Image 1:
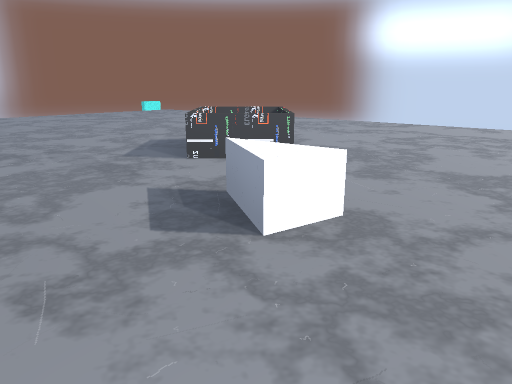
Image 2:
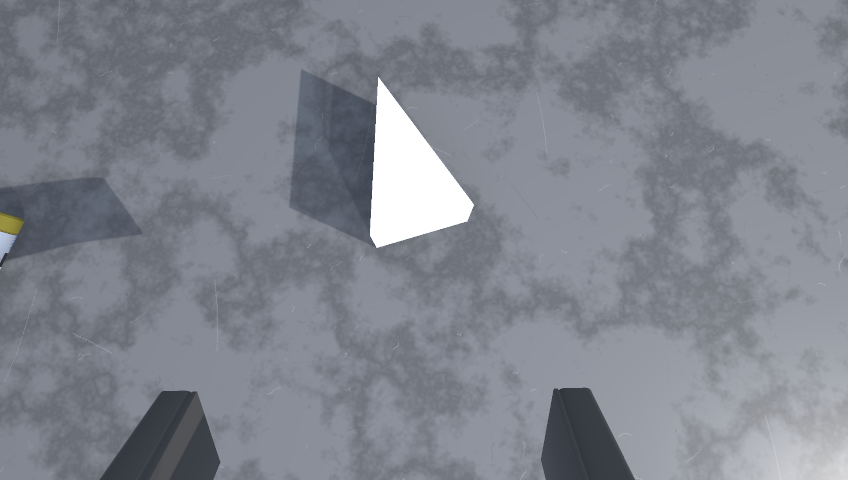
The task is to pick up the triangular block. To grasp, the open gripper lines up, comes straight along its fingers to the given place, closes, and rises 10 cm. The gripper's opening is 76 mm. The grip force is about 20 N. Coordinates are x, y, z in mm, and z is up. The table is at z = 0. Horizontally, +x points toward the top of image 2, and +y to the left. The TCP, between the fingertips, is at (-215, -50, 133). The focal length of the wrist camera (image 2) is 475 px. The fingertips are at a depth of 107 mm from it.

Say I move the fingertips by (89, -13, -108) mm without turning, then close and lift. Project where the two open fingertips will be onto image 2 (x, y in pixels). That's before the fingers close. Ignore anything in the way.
(349, 189) and (506, 188)

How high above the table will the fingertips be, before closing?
25 mm

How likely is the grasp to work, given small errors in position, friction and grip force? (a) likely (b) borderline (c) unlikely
a

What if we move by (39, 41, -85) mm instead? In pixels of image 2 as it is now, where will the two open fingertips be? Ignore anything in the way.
(208, 288) and (390, 287)

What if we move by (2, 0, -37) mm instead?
(263, 397) and (515, 395)

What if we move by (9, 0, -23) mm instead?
(248, 377) and (523, 375)

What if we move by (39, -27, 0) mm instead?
(335, 256) and (649, 254)
